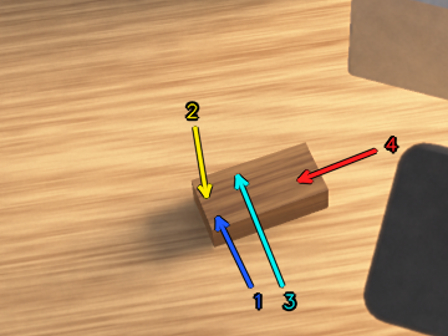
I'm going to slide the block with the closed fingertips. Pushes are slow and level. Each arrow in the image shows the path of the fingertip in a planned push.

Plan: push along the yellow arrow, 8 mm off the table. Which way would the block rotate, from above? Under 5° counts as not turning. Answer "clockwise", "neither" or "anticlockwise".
anticlockwise

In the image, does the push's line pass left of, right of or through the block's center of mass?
Left of it

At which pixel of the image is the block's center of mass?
(260, 194)

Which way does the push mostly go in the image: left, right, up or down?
down
